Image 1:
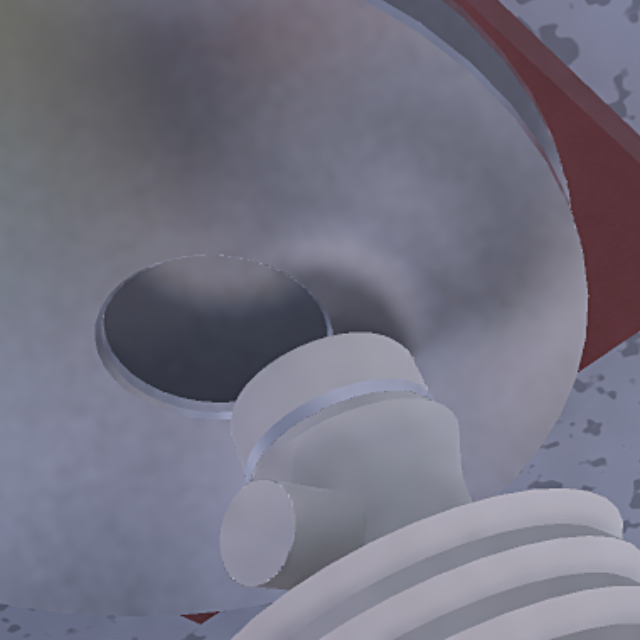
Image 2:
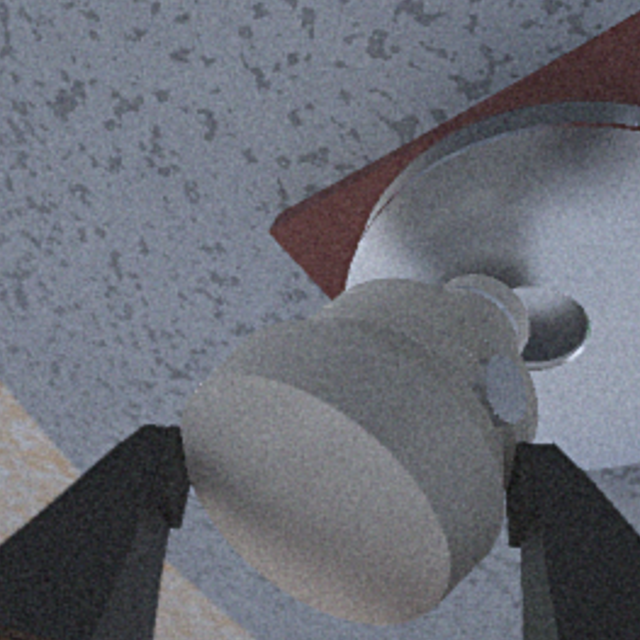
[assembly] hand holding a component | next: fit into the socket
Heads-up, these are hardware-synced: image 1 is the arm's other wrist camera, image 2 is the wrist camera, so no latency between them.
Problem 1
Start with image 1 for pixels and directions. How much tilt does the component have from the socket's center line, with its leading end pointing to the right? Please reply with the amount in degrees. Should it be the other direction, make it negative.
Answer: -20
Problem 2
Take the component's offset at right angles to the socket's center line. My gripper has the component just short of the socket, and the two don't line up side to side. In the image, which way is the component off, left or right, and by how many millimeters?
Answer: Right, 13.4 mm
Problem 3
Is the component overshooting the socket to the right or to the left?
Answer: right
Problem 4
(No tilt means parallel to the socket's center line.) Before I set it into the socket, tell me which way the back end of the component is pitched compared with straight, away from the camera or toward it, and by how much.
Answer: Away from the camera by 7°
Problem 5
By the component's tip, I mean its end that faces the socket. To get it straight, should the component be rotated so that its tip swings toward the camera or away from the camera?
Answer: Away from the camera
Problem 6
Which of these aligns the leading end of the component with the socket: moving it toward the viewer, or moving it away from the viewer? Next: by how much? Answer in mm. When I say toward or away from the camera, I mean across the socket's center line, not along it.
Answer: 3.8 mm toward
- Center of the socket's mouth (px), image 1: (216, 341)
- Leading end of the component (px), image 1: (321, 392)
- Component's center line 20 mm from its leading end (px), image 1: (378, 528)
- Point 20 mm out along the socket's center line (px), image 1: (201, 469)
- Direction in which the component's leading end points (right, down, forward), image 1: [-0.43, -0.69, 0.58]
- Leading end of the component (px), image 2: (483, 318)
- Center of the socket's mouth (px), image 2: (532, 330)
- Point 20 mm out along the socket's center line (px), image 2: (527, 391)
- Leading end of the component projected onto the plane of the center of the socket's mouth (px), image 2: (484, 306)
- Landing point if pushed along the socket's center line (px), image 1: (322, 367)
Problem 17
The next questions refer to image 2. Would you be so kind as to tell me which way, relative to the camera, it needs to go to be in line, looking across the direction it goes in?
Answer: Away from the camera
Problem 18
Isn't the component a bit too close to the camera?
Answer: Yes
